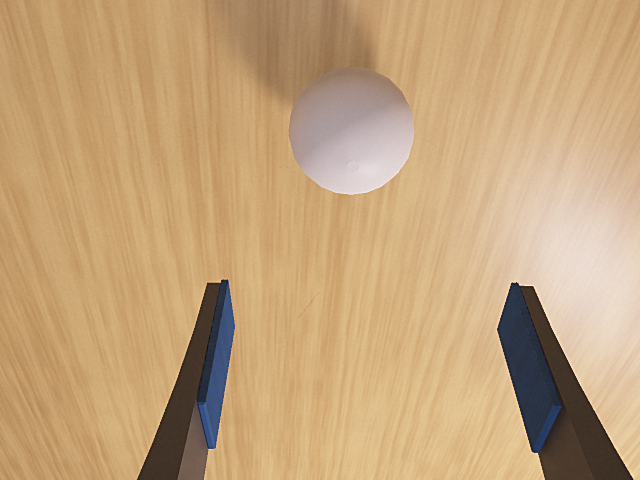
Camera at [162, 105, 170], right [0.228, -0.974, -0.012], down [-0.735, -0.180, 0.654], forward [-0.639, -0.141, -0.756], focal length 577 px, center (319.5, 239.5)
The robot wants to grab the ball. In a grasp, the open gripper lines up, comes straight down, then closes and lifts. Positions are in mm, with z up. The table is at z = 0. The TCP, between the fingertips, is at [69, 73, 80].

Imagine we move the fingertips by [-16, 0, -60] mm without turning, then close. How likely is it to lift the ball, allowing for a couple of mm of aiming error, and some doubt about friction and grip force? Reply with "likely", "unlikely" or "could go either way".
unlikely

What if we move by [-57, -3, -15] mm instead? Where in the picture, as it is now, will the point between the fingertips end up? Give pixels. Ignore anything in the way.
[323, 393]

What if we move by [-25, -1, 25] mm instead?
[348, 461]

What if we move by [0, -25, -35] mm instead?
[445, 226]

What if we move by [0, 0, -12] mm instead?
[365, 268]

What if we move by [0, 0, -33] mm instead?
[361, 215]

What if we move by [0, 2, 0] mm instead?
[359, 303]

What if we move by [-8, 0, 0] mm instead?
[357, 327]
